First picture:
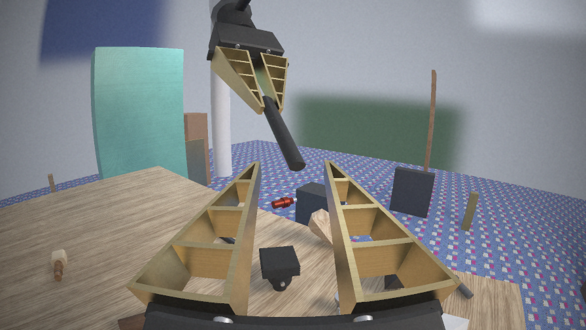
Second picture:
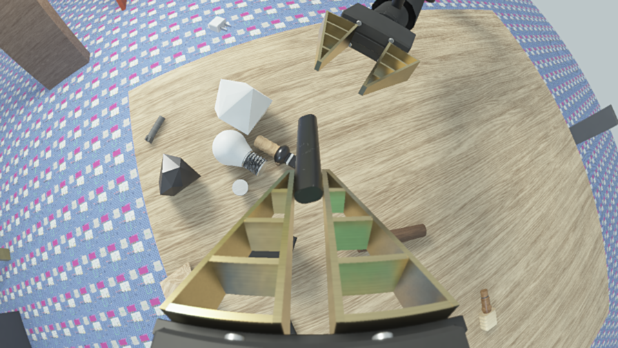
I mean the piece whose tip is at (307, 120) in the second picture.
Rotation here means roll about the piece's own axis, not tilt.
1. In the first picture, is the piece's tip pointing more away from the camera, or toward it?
Toward

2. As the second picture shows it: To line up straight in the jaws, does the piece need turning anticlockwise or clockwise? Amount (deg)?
Clockwise, 20°
